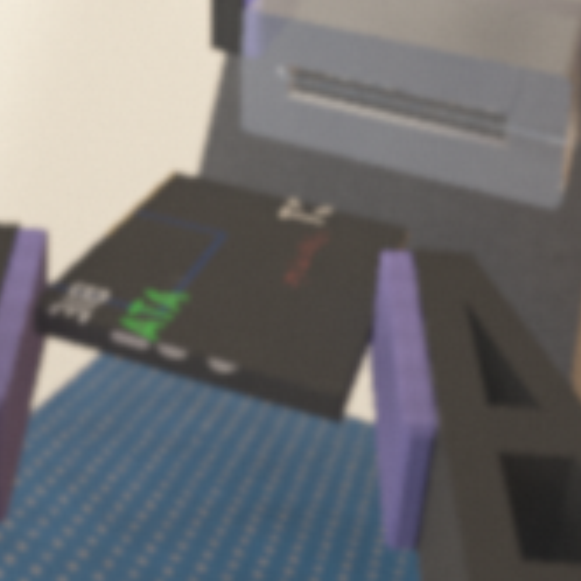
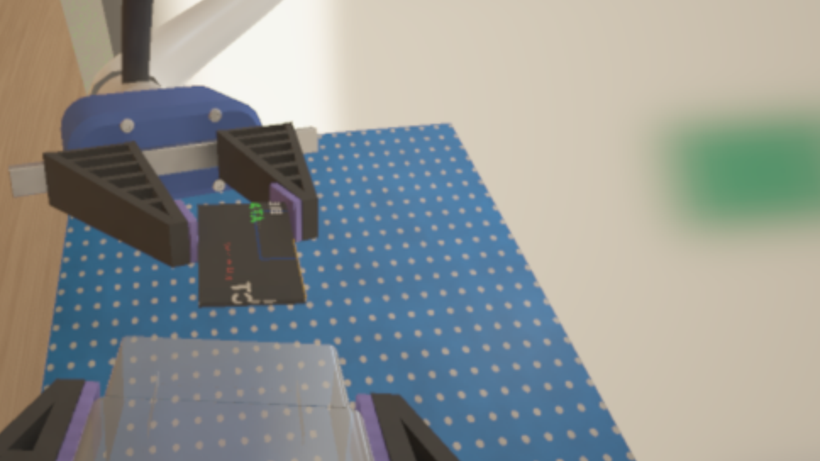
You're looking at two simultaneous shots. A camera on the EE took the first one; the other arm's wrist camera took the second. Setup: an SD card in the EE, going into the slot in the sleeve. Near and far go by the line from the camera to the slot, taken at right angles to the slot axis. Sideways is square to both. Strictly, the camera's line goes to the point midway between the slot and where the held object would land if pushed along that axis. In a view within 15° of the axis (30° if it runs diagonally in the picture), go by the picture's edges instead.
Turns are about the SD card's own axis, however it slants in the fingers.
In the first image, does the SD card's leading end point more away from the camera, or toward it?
Away

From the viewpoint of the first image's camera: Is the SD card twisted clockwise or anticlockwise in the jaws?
Clockwise
